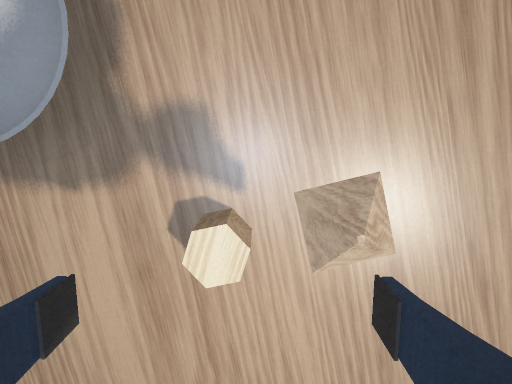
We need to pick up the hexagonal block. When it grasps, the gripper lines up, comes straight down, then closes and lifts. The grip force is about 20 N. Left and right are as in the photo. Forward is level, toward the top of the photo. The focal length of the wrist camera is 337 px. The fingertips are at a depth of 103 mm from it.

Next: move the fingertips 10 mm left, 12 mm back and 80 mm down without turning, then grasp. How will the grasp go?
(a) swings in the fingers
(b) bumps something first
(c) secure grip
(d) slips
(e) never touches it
c

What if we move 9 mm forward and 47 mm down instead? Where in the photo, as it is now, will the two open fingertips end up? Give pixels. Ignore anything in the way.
[132, 228] and [337, 228]
